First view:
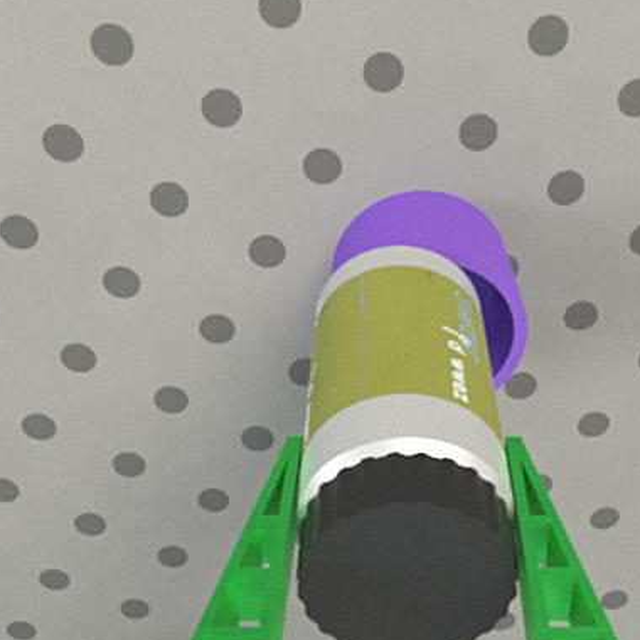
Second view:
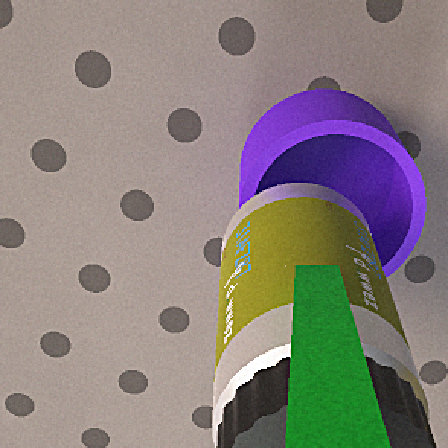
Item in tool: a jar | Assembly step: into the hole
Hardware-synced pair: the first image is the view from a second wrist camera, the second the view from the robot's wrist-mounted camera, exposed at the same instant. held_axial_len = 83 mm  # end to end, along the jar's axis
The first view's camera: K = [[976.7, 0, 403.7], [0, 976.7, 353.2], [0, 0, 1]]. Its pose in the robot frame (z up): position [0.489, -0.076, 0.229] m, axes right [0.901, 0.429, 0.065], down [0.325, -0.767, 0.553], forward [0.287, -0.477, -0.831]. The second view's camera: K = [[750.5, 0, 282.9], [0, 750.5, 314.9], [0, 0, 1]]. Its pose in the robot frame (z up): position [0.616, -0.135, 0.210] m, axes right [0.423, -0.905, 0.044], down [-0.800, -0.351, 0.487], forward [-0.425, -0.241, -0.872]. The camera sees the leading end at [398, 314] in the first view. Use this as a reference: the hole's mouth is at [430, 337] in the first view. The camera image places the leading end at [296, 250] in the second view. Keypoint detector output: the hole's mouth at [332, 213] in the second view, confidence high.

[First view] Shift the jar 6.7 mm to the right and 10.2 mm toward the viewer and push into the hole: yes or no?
No. That move goes the wrong way. Tilt the jar's back end 2 degrees to the right, pivoting on its leading end. Move the jar 6.7 mm to the right and 10.2 mm away from the viewer. Then slide it straight in.
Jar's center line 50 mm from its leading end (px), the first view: [403, 453]
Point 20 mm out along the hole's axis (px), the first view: [438, 386]
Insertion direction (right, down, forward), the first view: [-0.07, -0.55, 0.83]
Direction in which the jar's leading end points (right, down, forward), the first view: [-0.02, -0.56, 0.83]
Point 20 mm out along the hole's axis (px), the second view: [341, 246]
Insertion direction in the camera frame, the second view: [-0.04, -0.49, 0.87]
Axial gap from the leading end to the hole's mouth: 4.1 mm
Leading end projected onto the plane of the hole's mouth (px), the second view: [295, 243]
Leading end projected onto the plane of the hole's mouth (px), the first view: [397, 305]
